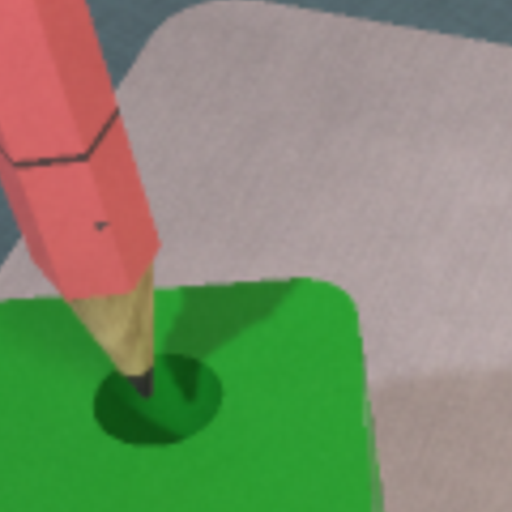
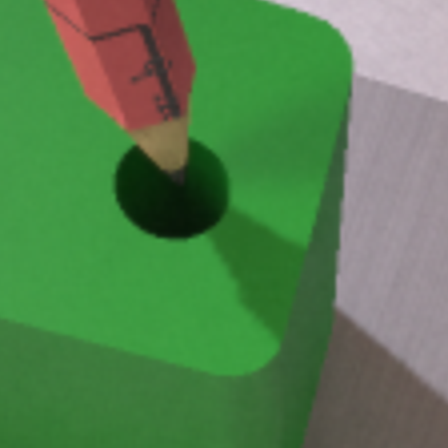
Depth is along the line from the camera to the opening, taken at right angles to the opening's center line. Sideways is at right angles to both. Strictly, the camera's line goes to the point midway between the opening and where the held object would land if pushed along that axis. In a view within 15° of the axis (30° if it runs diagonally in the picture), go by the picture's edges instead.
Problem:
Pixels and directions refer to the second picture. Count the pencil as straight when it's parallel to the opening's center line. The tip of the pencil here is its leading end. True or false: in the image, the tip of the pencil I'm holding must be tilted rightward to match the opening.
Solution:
False
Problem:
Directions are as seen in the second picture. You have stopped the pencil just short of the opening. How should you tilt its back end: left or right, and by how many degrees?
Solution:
Right, 6°
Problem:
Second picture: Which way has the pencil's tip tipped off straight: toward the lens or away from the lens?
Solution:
Toward the lens, by 4°.
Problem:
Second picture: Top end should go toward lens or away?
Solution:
toward
